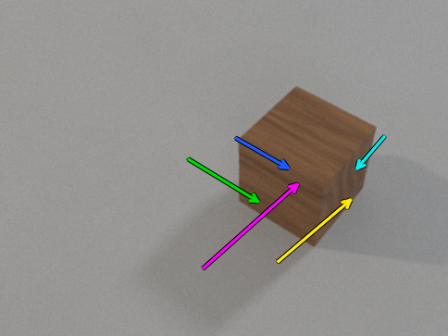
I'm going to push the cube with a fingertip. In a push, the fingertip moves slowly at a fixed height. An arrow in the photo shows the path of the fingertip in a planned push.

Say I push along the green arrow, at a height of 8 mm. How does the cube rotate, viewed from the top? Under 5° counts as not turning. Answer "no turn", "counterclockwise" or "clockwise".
counterclockwise
